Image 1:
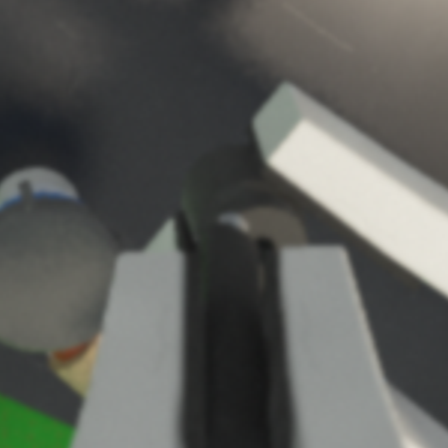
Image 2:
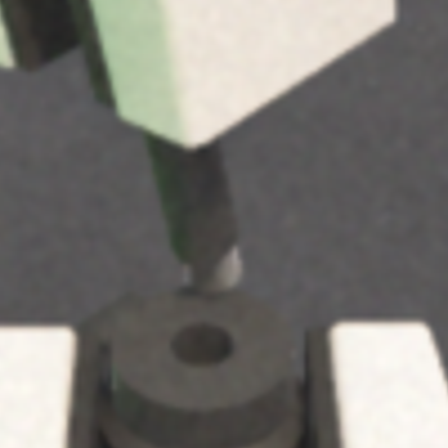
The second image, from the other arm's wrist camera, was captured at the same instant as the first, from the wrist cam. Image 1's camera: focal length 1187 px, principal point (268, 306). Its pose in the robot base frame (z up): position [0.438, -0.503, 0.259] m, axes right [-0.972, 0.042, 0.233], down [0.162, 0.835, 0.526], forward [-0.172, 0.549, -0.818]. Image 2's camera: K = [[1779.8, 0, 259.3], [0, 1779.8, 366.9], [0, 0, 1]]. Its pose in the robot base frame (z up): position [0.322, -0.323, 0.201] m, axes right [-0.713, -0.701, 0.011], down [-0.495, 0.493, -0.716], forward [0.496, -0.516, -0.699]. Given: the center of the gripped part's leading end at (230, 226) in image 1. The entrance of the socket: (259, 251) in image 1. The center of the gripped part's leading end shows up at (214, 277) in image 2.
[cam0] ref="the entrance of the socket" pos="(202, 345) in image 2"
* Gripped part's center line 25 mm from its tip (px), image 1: (233, 320)
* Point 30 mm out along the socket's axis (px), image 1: (303, 350)
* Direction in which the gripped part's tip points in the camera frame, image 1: [-0.04, -0.60, 0.80]
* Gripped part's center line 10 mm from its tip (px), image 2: (193, 186)
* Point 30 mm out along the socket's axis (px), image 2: (198, 55)
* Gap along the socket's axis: 1.2 mm
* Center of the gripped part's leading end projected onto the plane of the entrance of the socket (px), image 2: (214, 287)
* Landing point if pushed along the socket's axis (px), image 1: (229, 222)

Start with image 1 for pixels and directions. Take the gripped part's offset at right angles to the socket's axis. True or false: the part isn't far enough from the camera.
True

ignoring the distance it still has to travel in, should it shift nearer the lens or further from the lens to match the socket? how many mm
further from the lens, 7.3 mm

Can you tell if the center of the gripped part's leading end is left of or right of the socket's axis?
Left

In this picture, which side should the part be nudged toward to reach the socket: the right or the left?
It should be nudged toward the right.

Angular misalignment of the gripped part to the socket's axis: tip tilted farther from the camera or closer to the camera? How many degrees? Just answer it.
1.3° closer

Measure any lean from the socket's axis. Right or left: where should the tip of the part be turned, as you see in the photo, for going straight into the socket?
left
